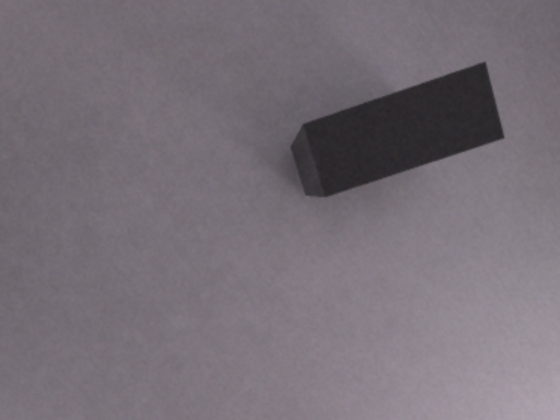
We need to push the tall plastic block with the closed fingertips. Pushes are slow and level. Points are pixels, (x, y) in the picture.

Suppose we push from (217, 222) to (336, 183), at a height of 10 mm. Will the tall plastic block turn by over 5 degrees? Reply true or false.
true
